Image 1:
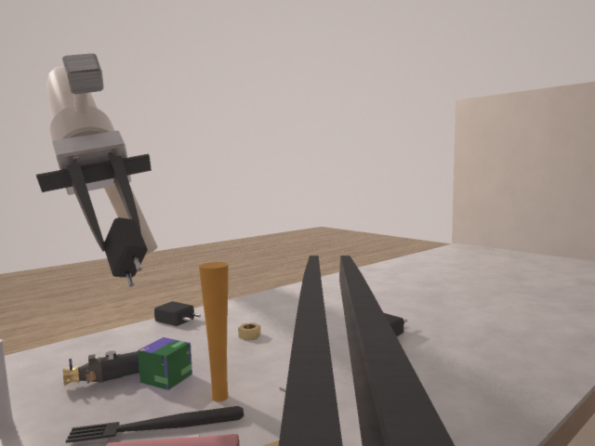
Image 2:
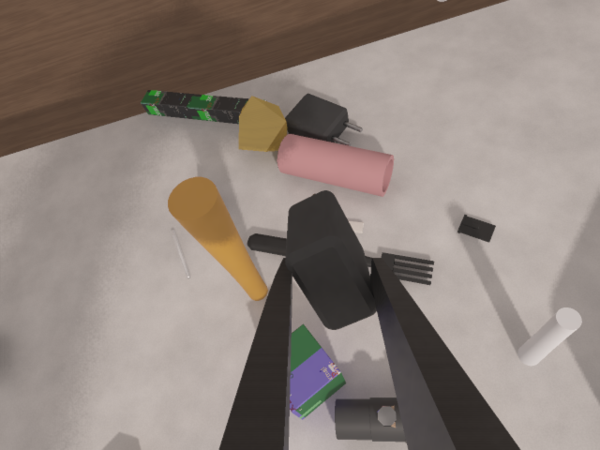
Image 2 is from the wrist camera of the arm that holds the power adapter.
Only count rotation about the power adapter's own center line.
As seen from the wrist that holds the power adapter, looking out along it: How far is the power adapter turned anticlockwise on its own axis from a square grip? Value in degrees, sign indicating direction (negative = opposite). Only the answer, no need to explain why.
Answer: 28

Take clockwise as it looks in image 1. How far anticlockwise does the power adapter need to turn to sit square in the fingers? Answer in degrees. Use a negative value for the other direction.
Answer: 28

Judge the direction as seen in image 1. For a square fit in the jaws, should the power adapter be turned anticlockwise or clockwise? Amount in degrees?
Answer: anticlockwise, 28°

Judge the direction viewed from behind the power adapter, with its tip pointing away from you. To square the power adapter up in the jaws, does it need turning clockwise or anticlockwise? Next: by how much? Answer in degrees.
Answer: clockwise, 28°
